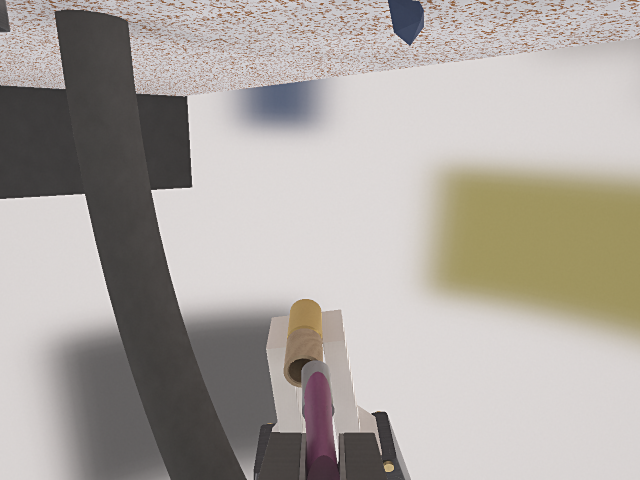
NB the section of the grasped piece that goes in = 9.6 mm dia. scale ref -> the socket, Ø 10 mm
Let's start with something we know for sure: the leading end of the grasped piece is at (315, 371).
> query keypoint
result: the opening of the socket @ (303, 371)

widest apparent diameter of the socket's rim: 30 px
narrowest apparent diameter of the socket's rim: 24 px
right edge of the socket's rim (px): (318, 371)
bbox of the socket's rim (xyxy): [288, 359, 318, 383]
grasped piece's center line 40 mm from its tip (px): (322, 478)
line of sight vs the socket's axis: 38 degrees
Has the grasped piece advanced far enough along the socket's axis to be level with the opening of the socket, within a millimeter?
yes
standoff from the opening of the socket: 0 mm
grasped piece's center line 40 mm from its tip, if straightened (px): (315, 479)
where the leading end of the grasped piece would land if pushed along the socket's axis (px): (315, 371)
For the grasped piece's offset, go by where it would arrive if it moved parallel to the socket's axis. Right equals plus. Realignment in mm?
-4 mm
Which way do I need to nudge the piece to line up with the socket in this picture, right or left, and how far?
Left, 4 mm
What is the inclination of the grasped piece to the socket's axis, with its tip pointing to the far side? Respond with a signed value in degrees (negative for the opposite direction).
0
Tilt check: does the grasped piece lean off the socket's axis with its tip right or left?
left
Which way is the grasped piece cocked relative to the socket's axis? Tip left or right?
left
